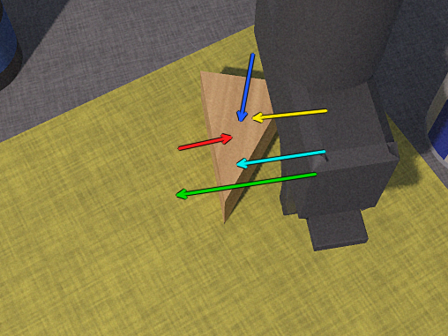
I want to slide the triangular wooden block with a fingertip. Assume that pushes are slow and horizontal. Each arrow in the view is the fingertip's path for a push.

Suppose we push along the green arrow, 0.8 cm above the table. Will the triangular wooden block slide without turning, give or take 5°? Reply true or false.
false
